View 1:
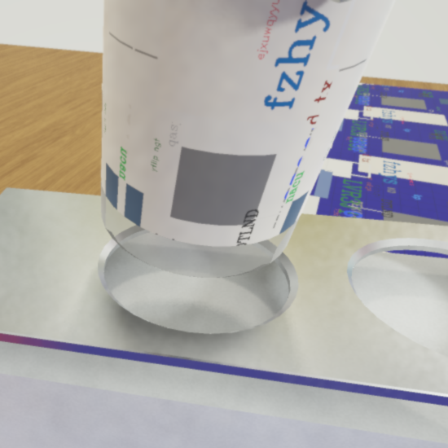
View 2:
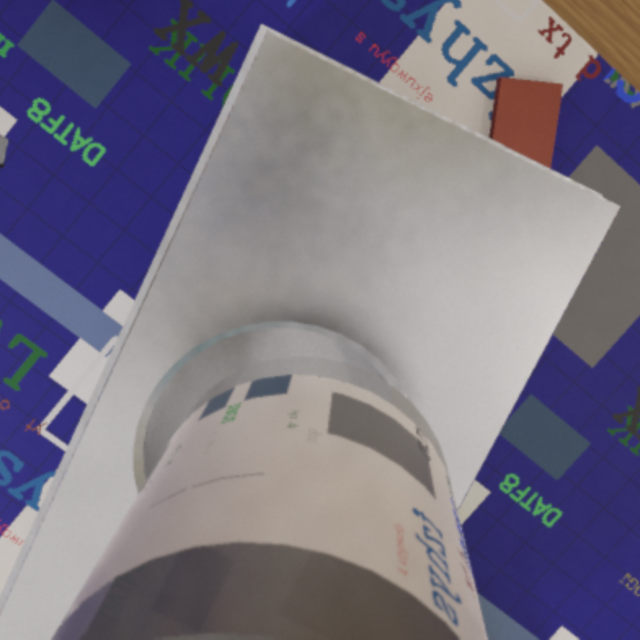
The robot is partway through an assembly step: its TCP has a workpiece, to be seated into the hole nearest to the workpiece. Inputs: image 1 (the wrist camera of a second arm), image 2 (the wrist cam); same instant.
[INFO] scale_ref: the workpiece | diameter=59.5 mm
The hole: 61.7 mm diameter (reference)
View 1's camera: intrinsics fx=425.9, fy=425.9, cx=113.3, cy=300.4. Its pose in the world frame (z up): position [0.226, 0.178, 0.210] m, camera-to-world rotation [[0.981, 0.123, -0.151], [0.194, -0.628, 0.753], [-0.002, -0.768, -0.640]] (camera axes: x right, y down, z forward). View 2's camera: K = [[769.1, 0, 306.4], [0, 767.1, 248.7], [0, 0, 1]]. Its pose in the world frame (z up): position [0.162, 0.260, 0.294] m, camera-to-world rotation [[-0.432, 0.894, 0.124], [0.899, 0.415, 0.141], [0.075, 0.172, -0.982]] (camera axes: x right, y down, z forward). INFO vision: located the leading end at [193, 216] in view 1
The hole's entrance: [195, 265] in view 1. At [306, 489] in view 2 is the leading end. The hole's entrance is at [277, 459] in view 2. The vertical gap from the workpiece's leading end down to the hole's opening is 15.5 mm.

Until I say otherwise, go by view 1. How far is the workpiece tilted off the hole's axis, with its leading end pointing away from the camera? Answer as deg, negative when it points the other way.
8
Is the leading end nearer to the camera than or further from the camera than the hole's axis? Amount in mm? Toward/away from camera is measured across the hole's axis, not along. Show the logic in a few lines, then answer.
View 1: leading end at [193, 216], hole at [195, 265]
View 2: leading end at [306, 489], hole at [277, 459]
Let g be the gap along the axis, d the offset away from view 1's camera, and s the offset to the right in view 1
s ≈ -2.8 mm
In view 1 it looks 15.3 mm out along the axis: 0.83 g + 0.56 d + 0.01 s = 15.3
In view 2 it looks 5.3 mm across the axis (right is positive): 0.86 d - 0.52 s = 5.3
Solving: g = 15.5 mm, d = 4.5 mm
So: further, 4.5 mm
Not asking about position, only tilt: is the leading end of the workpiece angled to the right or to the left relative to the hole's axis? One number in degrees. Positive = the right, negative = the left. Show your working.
Leading end at [193, 216]
50 mm back along its center line: [230, 42]
If it were straight, that would be at [217, 34]
The difference has a component of 14.3 px to the right
At about 4.25 px/mm, that's 14.3 / 4.25 = 3.4 mm
Its rear end leans asin(3.4 / 50) = 4° that way, so its leading end points to the left
So: -4
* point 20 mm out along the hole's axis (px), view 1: [203, 211]
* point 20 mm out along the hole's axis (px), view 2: [281, 502]
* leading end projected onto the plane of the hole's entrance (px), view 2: [301, 456]
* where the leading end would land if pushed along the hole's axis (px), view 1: [188, 256]
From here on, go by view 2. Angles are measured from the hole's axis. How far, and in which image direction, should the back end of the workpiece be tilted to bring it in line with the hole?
9° to the right
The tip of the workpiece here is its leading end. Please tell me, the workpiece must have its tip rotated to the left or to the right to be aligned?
To the left.
